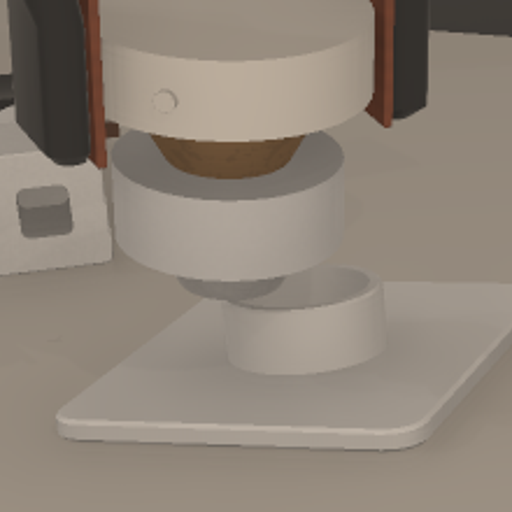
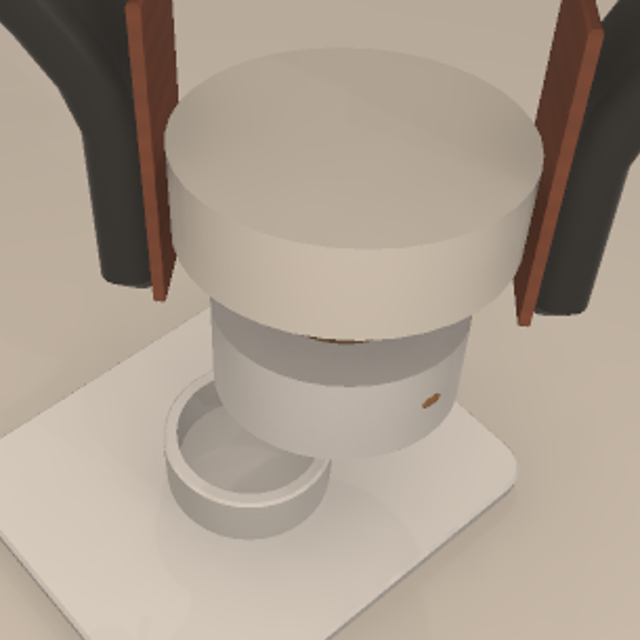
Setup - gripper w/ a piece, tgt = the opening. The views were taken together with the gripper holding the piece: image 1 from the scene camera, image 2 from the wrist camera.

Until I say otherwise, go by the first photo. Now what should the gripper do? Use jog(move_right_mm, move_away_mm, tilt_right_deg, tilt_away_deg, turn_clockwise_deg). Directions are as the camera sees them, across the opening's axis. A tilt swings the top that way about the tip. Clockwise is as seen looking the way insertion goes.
jog(9.0, 5.3, -6, 9, 0)

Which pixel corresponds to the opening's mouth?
(301, 286)

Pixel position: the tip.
(231, 277)

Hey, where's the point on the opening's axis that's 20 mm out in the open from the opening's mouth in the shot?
(283, 140)

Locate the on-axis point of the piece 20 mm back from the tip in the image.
(227, 134)

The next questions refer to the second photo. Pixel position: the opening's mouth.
(249, 431)

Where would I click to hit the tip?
(333, 409)

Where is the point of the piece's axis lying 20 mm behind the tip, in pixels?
(343, 277)

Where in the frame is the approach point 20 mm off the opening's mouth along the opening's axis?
(251, 329)

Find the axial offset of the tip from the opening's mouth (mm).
3.7

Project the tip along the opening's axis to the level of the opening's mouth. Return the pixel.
(330, 426)

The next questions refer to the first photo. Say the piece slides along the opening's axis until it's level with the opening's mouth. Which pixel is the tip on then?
(234, 304)
